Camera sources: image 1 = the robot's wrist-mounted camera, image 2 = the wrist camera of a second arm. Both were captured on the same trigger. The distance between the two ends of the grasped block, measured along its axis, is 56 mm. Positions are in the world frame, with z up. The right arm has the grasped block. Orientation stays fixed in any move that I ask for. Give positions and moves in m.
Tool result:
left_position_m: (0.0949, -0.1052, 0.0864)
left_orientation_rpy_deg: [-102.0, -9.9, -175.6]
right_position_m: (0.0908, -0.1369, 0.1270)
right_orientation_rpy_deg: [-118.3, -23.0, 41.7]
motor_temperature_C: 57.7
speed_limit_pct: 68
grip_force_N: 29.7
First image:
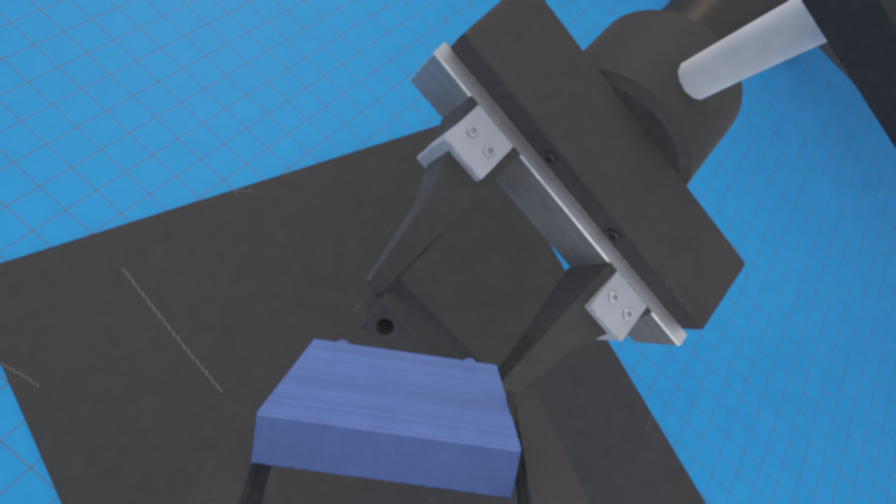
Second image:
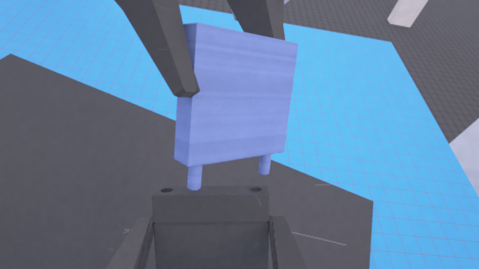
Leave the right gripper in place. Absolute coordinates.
(0.0908, -0.1369, 0.1270)
